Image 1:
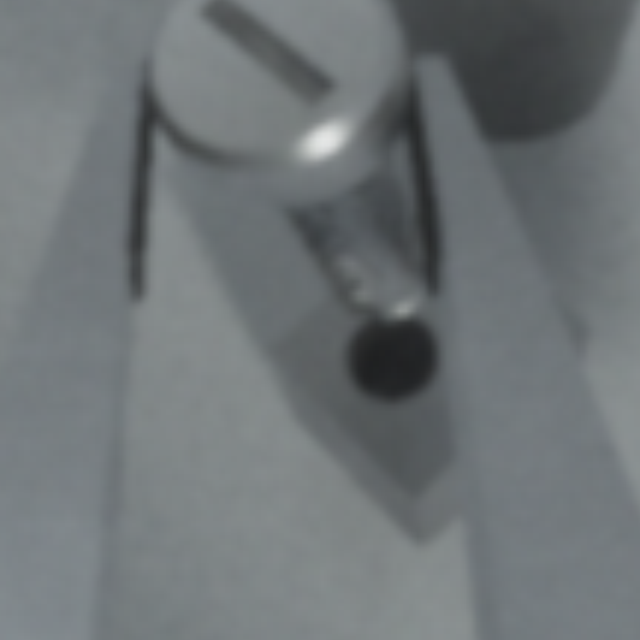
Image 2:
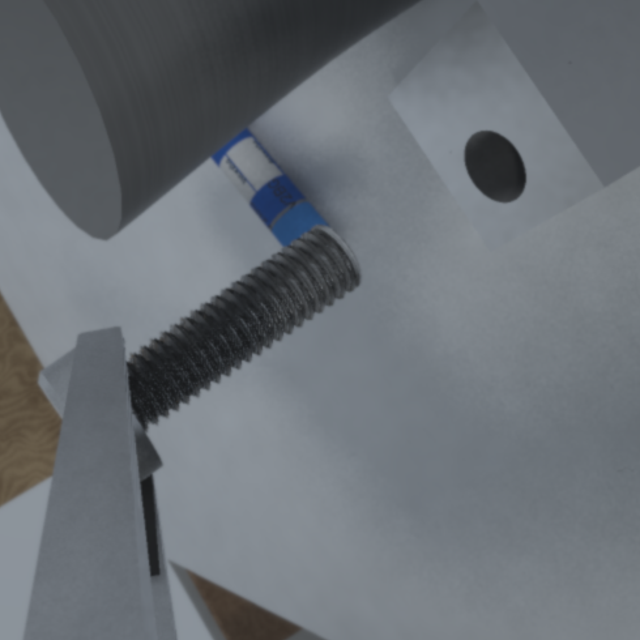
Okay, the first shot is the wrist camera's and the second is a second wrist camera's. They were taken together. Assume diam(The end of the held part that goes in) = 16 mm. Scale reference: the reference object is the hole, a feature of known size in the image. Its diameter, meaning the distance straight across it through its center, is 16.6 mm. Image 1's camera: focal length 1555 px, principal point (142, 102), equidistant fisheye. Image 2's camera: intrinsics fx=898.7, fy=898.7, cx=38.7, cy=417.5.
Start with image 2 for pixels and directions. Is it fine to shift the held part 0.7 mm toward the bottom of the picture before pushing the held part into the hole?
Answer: Not yet. Tilt the held part's back end 4.1° toward the top of the picture and 7.8° nearer to the camera, pivoting on its leading end. Then make that move, and slide it straight in.
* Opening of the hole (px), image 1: (392, 356)
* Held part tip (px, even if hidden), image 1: (381, 273)
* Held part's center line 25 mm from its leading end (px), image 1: (345, 201)
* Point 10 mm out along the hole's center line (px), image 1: (389, 338)
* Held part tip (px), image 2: (338, 254)
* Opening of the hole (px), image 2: (494, 167)
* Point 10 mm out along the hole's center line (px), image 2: (456, 189)
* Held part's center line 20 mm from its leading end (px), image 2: (258, 310)
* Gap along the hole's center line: 39.9 mm
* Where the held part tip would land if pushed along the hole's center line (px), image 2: (491, 164)
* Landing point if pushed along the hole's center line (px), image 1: (395, 352)
